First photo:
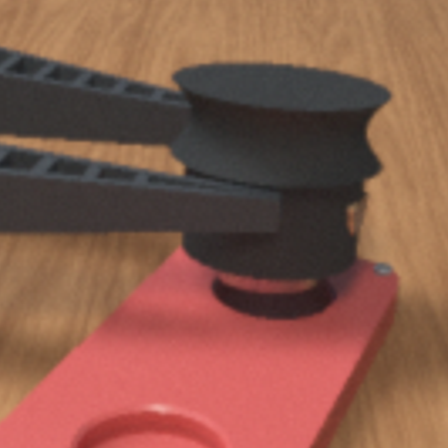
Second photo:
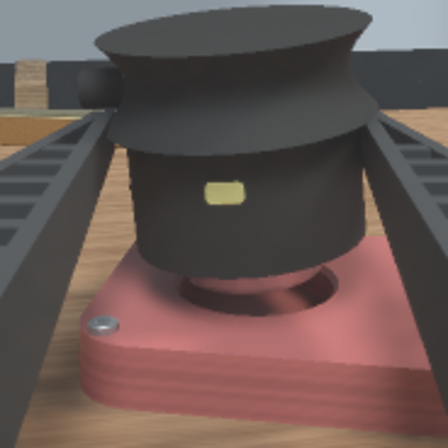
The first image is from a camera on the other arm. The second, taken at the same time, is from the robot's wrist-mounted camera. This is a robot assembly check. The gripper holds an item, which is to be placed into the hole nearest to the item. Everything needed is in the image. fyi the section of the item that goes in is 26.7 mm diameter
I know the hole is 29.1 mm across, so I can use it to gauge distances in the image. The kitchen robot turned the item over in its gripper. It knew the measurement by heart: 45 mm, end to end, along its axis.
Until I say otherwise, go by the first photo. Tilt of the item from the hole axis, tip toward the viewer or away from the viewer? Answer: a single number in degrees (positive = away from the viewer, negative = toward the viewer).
-5
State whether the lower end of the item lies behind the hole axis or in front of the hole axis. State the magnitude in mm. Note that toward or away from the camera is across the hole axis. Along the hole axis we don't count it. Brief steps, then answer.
The first photo: tip at [266, 274], hole at [273, 290]
The second photo: tip at [254, 265], hole at [256, 281]
Let g be the gap along the axis, d the offset away from the first photo's camera, and s the offset to the right in the first photo
s ≈ -2.0 mm
In the first photo it looks 3.8 mm out along the axis: 0.9 g + 0.44 d = 3.8
In the second photo it looks -0.4 mm across the axis (right is positive): -0.99 d - 0.14 s = -0.4
Solving: g = 3.9 mm, d = 0.7 mm
Answer: behind, 0.7 mm
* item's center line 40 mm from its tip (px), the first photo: [280, 107]
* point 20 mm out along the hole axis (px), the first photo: [280, 213]
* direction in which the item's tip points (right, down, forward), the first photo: [-0.08, 0.87, 0.50]
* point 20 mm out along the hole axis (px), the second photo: [256, 179]
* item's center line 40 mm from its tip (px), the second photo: [235, 55]
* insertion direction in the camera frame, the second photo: [0.00, 0.98, 0.18]
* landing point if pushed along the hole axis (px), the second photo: [254, 285]
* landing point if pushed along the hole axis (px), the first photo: [265, 288]
